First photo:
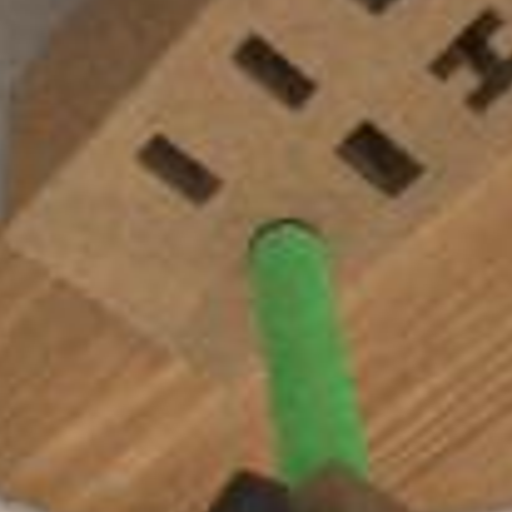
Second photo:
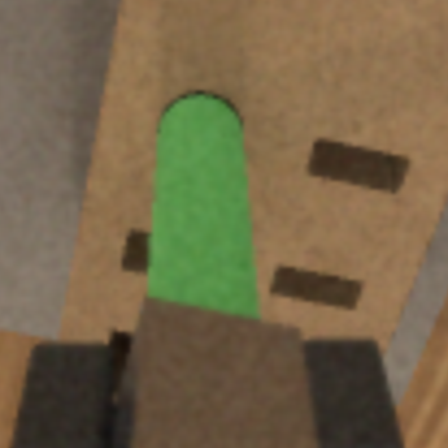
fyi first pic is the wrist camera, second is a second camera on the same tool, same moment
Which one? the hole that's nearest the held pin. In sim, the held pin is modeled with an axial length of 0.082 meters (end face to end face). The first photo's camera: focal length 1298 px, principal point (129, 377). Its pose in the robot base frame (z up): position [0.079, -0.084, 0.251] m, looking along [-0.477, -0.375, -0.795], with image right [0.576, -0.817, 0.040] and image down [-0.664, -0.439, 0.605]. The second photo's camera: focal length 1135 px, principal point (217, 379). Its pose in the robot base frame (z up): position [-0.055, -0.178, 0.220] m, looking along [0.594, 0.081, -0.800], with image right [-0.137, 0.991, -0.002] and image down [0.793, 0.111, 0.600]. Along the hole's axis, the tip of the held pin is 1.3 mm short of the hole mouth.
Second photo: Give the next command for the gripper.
Swing the held pin's tail end 2° farther from the camera, pivoting on its tip. Then slide it straight in.
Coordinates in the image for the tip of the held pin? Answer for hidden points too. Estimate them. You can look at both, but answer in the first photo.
(285, 255)
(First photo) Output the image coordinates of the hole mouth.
(284, 250)
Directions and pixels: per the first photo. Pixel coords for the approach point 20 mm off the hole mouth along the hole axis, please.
(303, 324)
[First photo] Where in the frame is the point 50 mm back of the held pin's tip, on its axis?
(324, 476)
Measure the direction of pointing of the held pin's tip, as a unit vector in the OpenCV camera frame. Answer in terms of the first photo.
[0.00, -0.63, 0.78]
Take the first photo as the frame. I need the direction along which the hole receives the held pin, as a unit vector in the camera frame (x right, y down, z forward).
[-0.04, -0.61, 0.79]
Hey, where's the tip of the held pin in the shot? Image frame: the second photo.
(200, 136)
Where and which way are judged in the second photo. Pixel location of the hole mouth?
(200, 132)
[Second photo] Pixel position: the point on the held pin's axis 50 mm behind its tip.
(203, 334)
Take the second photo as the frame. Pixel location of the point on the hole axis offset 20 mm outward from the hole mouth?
(198, 202)
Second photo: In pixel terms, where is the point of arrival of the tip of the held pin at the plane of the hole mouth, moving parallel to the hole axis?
(200, 132)
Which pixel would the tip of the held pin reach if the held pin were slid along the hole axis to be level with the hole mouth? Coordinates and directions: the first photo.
(284, 250)
